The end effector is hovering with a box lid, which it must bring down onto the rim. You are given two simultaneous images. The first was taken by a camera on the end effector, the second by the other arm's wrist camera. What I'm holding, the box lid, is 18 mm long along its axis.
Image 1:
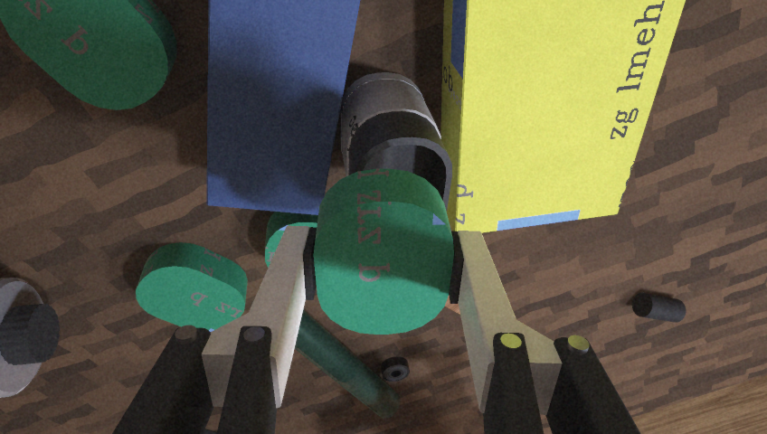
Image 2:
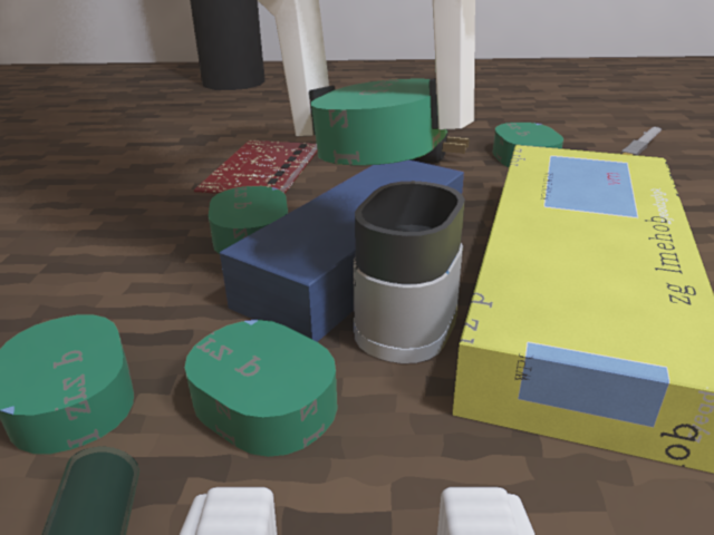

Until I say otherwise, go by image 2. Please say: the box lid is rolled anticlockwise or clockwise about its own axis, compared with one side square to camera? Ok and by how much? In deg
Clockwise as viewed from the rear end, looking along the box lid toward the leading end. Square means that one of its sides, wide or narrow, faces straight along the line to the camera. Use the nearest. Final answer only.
clockwise, 21°

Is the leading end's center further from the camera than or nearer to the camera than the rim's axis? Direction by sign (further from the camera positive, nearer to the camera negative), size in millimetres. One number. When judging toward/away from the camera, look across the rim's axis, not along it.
3.2

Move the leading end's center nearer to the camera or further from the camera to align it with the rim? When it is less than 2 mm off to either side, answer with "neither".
nearer

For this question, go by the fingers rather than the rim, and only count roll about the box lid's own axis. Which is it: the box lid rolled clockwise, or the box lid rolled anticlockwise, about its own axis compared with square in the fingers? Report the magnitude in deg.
anticlockwise, 1°

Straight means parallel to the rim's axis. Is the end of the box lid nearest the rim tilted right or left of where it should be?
right

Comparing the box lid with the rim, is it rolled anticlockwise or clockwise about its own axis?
anticlockwise

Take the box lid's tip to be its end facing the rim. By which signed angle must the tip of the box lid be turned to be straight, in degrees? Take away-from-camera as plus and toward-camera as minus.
+4°

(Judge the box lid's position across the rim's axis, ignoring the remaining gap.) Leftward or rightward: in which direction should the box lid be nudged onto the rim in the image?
Rightward

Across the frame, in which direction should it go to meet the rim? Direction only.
right
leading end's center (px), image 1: (381, 238)
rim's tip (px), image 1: (402, 195)
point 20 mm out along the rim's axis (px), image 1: (412, 229)
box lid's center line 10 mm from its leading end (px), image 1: (382, 257)
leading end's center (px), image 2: (383, 143)
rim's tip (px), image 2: (410, 205)
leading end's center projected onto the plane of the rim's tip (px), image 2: (382, 201)
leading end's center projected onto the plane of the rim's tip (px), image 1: (373, 198)

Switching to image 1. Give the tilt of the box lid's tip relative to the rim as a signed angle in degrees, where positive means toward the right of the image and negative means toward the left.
+6°
